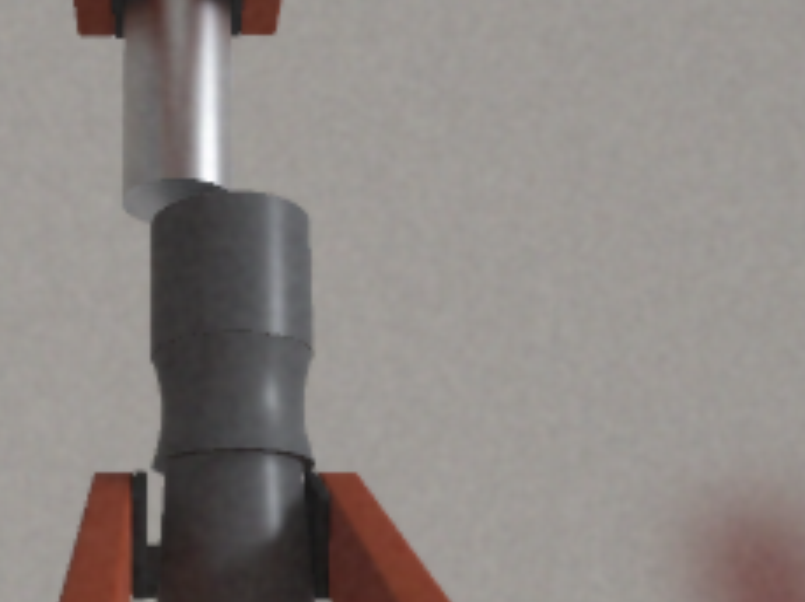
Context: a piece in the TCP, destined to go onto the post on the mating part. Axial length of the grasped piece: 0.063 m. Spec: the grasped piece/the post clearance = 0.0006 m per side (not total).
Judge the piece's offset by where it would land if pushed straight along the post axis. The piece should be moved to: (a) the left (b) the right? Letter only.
a
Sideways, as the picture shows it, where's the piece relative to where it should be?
Too far right
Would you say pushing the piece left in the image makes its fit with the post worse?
No
